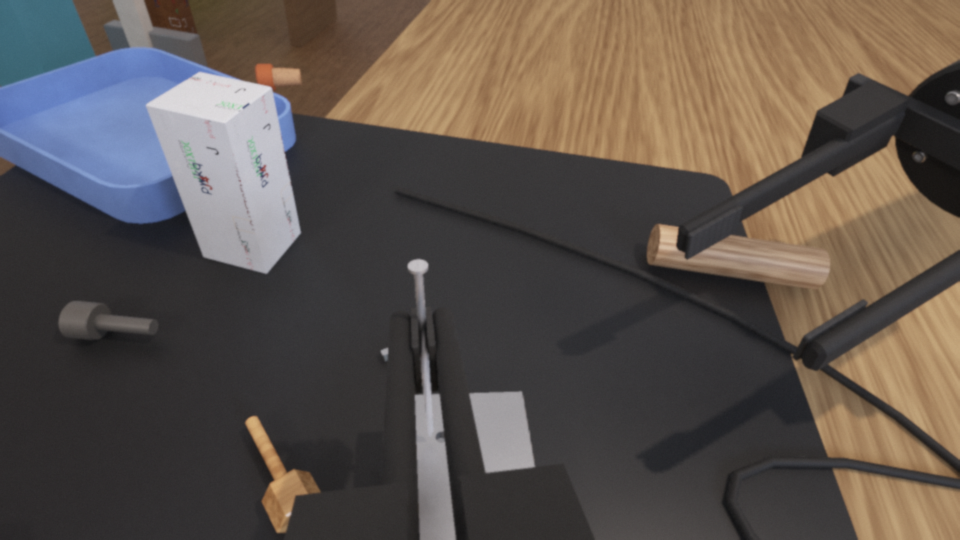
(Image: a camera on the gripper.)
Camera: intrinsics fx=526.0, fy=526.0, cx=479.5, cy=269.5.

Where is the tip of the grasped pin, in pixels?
(430, 436)
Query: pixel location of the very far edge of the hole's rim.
(441, 431)
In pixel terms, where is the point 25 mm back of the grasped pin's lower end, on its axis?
(426, 387)
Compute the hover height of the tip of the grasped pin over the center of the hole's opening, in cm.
0.29 cm
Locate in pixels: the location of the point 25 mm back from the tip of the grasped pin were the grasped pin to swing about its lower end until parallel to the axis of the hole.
(431, 395)
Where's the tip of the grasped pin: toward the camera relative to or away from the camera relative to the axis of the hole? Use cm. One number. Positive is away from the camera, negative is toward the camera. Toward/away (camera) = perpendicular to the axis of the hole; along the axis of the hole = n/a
-0.15
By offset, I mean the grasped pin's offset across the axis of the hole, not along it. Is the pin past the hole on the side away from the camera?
No
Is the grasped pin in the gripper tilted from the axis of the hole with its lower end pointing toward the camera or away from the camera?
Toward
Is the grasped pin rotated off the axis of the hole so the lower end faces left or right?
Right
